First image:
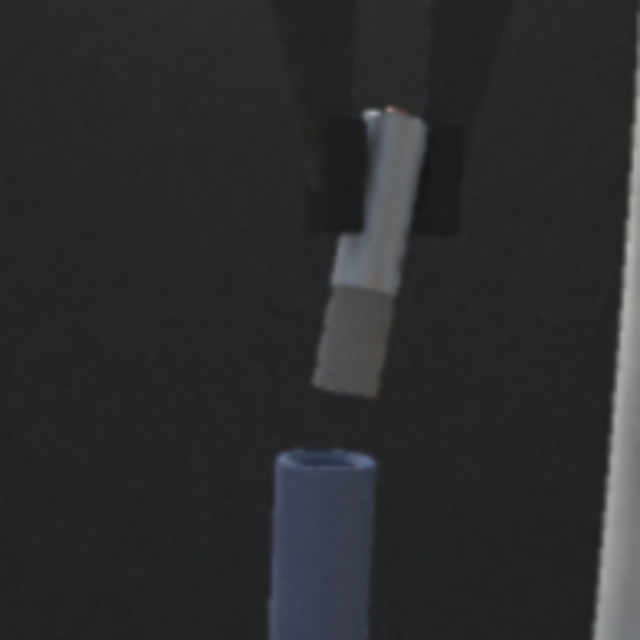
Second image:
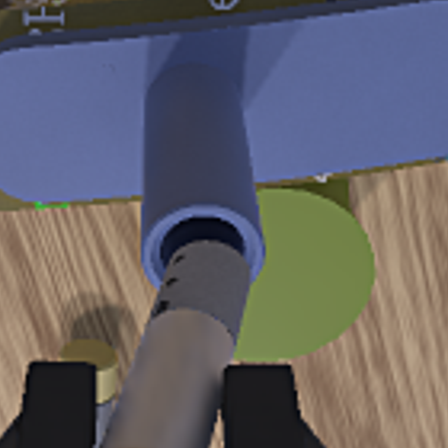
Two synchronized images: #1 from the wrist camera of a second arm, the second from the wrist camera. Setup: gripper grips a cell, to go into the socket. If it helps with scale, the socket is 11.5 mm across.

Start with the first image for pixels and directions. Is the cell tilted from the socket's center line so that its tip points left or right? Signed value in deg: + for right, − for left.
-8

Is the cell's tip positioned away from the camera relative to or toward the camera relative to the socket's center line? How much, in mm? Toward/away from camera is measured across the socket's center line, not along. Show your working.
The first image: tip at [344, 392], socket at [326, 459]
The second image: tip at [209, 274], socket at [203, 255]
Let g be the gap along the axis, d the offset away from the first image's camera, and s the offset to the right in the first image
s ≈ 2.4 mm
In the first image it looks 11.1 mm out along the axis: 0.98 g + 0.19 d = 11.1
In the second image it looks 0.6 mm across the axis (right is positive): -0.69 d - 0.72 s = 0.6
Solving: g = 12.0 mm, d = -3.4 mm
So: toward, 3.4 mm

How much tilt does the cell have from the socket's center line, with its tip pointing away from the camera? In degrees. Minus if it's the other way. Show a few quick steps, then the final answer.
If it were straight, the cell would be seen about 82° from end-on
It's seen about 89° from end-on
Its tail end leans 89 - 82 = 7° away from the camera, so its tip points toward the camera
So: -7
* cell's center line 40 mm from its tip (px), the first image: [391, 144]
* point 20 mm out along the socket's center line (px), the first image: [331, 339]
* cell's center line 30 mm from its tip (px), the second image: [166, 412]
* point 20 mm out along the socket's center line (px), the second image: [208, 335]
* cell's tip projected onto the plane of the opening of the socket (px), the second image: [206, 229]
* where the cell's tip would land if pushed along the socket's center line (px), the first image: [340, 464]

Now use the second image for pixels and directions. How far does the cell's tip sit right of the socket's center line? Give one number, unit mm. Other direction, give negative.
+0.6

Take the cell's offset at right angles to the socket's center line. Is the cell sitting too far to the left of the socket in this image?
No
